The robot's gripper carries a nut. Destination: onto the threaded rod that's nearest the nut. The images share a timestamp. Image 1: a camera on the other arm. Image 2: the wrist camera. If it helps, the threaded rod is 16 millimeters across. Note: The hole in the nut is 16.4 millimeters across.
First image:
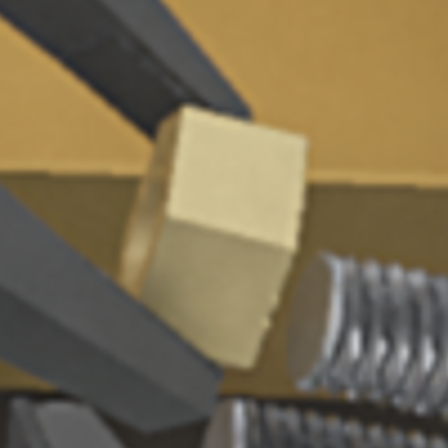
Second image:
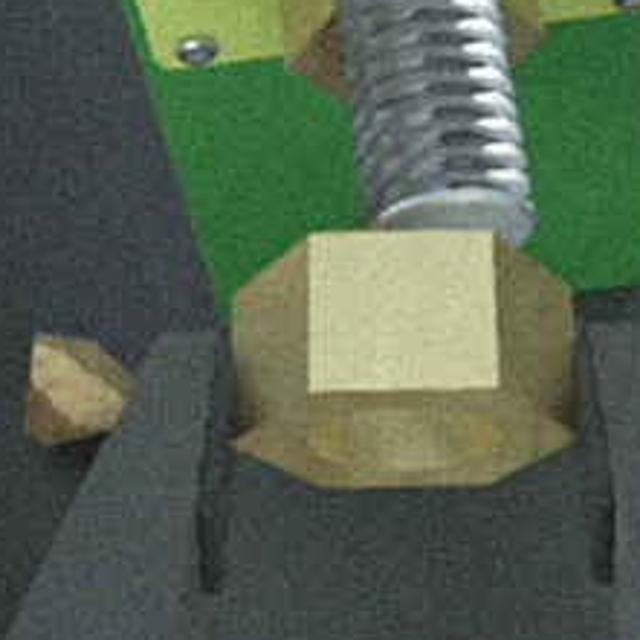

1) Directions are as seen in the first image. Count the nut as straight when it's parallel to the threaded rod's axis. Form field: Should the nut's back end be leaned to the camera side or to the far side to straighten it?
The back end should be leaned 4° to the camera side.
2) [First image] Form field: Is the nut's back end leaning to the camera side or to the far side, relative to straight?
The back end leans 4° to the far side.
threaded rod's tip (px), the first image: (308, 319)
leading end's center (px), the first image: (266, 257)
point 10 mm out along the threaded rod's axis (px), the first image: (218, 301)
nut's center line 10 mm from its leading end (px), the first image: (176, 233)
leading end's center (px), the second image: (402, 288)
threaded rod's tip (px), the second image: (450, 237)
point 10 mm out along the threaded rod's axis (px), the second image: (465, 341)
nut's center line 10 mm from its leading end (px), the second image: (404, 399)
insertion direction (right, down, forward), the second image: [-0.12, -0.86, 0.50]
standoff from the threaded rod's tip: 5.7 mm
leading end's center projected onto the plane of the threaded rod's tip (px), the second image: (394, 229)
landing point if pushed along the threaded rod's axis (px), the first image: (317, 267)
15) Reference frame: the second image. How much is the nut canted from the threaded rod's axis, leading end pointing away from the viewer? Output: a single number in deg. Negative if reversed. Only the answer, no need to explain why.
-1
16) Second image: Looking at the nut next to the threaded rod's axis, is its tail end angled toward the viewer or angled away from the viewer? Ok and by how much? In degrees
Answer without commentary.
away, 1 degree
